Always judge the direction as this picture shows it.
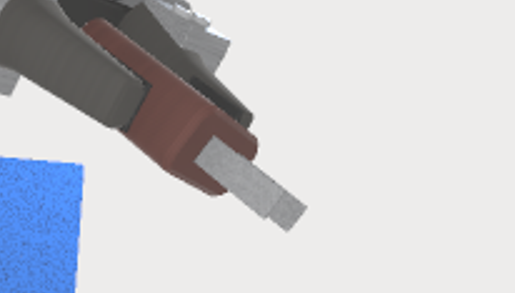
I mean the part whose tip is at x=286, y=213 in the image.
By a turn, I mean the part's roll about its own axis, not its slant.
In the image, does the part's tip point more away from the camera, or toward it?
toward

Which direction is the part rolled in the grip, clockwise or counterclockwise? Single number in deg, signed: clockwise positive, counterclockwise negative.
12

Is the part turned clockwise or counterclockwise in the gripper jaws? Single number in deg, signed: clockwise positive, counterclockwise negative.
12
